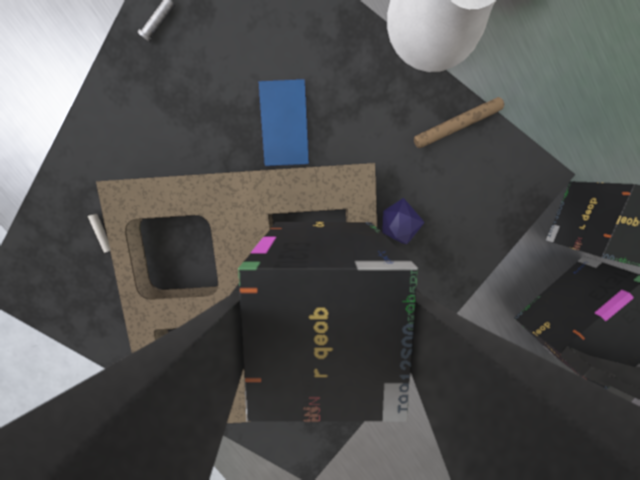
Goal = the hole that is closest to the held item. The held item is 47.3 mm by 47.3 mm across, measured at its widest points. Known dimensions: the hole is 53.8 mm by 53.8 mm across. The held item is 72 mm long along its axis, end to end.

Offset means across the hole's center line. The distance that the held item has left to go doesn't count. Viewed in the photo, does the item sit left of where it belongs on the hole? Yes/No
No
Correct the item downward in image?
Yes
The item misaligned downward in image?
No
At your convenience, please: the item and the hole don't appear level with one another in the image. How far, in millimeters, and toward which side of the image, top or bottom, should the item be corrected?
Toward the bottom, 5 mm
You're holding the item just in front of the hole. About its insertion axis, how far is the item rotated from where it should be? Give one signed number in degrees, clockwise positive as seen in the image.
+4°
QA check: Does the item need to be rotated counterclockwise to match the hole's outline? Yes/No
Yes
